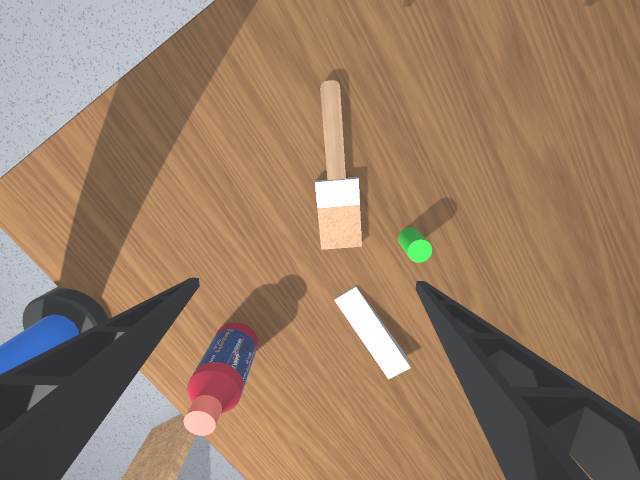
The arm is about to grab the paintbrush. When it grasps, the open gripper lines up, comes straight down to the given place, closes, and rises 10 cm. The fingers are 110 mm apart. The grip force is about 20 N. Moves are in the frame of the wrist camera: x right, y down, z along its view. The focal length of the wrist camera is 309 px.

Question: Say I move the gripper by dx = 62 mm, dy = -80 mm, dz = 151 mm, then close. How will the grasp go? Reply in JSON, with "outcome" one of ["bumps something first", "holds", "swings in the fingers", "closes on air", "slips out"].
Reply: {"outcome": "bumps something first"}
